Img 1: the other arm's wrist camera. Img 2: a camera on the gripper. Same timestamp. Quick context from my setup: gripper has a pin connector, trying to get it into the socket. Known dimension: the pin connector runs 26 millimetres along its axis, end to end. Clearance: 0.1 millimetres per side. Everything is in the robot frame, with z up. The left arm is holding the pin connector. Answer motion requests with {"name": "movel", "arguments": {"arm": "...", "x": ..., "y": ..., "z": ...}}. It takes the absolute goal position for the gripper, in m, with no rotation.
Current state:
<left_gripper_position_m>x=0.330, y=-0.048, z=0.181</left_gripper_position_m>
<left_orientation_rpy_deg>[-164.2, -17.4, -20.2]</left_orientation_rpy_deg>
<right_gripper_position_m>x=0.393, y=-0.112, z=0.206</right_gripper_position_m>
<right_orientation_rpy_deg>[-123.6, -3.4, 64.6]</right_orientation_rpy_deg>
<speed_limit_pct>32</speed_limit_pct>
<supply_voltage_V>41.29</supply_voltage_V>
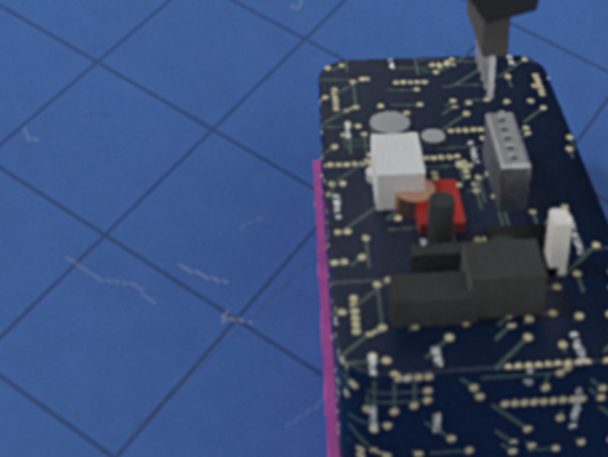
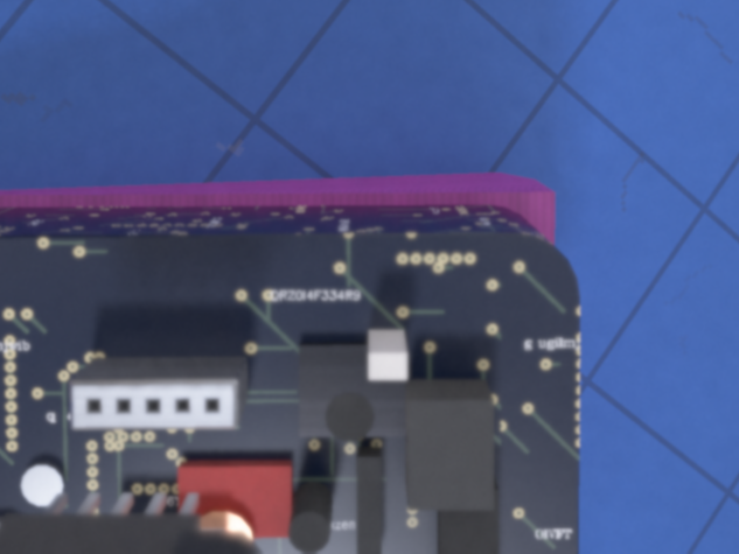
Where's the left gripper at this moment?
x=0.330, y=-0.048, z=0.181
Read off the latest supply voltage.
41.29 V
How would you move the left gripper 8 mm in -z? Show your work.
Now at x=0.330, y=-0.048, z=0.181
Move by x=0.000, y=0.000, z=-0.008
x: 0.330 + 0.000 = 0.330
y: -0.048 + 0.000 = -0.048
z: 0.181 - 0.008 = 0.173
Answer: {"name": "movel", "arguments": {"arm": "left", "x": 0.330, "y": -0.048, "z": 0.173}}
